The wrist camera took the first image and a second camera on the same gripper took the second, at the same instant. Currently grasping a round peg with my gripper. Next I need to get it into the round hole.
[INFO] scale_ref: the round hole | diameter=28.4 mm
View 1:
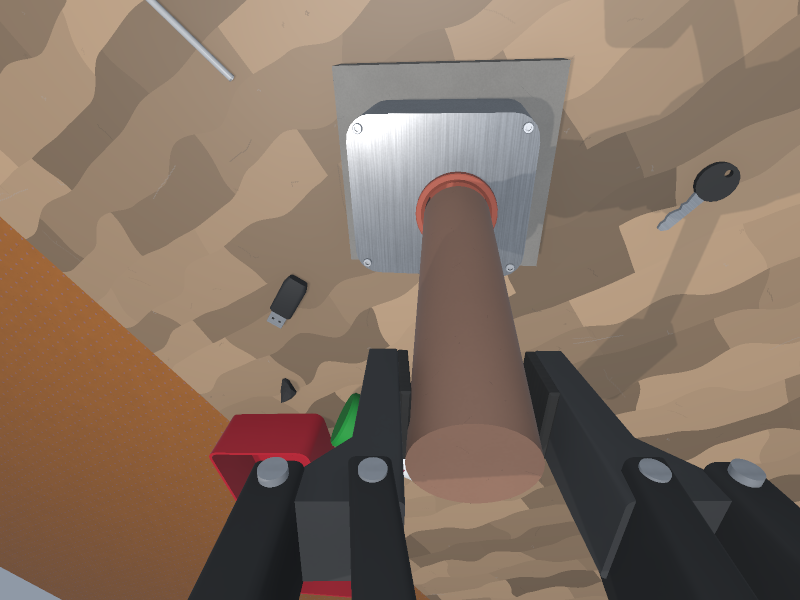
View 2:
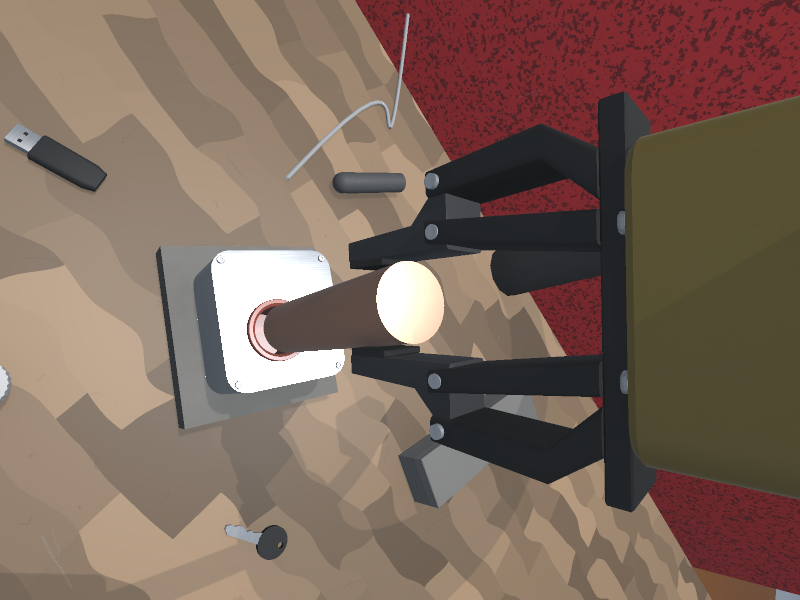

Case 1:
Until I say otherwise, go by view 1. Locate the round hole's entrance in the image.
(456, 215)
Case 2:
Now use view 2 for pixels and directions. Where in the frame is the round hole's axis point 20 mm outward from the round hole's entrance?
(294, 324)
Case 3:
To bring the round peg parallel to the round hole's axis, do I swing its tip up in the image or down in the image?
Down
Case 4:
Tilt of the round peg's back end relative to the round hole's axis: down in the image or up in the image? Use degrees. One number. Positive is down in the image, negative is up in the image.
2.4
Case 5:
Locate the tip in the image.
(288, 327)
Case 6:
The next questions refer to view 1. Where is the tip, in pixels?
(456, 218)
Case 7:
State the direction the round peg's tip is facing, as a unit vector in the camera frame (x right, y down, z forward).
[0.08, -0.60, 0.79]
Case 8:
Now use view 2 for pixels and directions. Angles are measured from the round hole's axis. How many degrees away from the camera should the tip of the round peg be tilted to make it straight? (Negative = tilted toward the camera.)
-4.4°
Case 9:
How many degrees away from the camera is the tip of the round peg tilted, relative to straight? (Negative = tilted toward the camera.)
4.4°
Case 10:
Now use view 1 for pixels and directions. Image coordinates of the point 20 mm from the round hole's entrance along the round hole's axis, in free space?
(454, 232)
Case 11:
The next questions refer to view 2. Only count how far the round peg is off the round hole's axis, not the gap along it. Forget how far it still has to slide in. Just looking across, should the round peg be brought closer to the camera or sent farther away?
closer
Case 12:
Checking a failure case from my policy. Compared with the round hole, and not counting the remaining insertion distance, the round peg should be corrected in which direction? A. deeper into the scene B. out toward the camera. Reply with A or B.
B
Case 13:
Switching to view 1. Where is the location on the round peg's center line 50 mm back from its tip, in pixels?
(460, 281)
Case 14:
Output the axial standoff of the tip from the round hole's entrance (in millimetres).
8 mm
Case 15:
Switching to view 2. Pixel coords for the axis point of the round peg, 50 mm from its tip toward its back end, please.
(325, 320)
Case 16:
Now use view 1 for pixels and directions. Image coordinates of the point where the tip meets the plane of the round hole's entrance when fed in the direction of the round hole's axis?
(457, 211)
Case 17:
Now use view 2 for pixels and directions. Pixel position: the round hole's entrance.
(280, 329)
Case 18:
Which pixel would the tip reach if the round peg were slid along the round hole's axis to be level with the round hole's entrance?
(283, 329)
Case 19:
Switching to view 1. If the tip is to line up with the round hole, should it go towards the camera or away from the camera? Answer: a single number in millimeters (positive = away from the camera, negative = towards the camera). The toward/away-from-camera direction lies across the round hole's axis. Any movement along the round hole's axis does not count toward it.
2
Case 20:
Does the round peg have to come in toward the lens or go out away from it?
out
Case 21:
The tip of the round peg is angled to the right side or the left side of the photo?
It is angled to the left side.
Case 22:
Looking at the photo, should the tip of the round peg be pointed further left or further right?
It should be pointed further right.
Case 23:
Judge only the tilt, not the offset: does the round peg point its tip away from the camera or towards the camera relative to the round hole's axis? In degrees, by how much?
Towards, 3.7°
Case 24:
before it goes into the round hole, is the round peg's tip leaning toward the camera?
yes
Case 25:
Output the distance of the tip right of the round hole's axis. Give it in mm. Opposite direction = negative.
0
